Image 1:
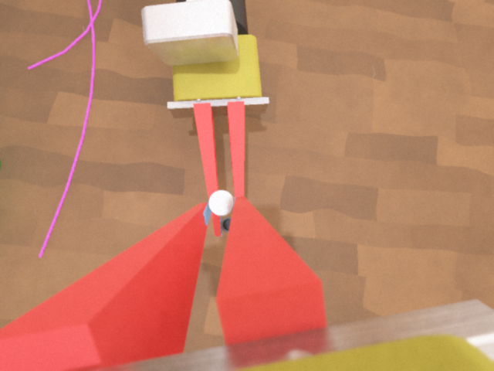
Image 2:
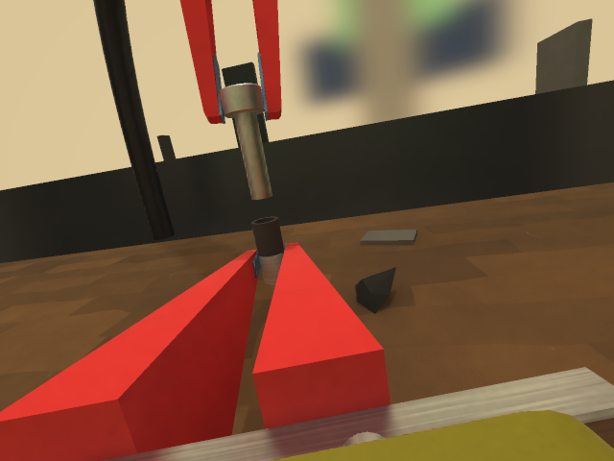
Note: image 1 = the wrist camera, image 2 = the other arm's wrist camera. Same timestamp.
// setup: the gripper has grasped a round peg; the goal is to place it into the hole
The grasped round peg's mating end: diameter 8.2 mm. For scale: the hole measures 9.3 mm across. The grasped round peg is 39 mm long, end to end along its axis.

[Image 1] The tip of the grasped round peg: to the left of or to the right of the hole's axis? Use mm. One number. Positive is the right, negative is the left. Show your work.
Tip at (223, 207), hole at (228, 224)
Gap along the axis ≈ 11.8 mm
Pushed straight in, it lands at (224, 208)
Its miss has a component of 4.5 px to the left
Scale that way ≈ 1.28 px/mm
Offset = 4.5 / 1.28 = 3.5 mm
Final answer: -3.5
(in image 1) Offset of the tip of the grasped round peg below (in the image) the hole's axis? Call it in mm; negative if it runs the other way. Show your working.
Tip at (223, 207), hole at (228, 224)
Gap along the axis ≈ 11.8 mm
Pushed straight in, it lands at (224, 208)
Its miss has a component of 16.4 px toward the top of the picture
Scale that way ≈ 1.28 px/mm
Offset = 16.4 / 1.28 = 12.8 mm
Final answer: -12.8
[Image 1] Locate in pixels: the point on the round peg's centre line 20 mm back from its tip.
(222, 205)
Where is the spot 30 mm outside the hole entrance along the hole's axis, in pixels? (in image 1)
(227, 225)
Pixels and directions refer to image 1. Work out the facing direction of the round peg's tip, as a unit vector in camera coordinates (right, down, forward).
[-0.07, 0.16, 0.98]
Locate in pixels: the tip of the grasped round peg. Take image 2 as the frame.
(262, 197)
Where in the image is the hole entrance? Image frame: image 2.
(264, 220)
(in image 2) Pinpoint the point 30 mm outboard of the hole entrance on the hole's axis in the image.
(250, 151)
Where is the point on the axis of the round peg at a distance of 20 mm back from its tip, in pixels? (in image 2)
(251, 144)
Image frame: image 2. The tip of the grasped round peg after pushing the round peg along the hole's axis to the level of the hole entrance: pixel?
(268, 226)
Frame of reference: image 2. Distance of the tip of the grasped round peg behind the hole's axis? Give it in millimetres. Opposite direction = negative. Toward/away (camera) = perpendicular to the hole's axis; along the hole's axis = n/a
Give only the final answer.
-13.2
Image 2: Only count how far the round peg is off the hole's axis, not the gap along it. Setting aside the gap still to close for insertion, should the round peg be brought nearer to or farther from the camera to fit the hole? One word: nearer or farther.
farther
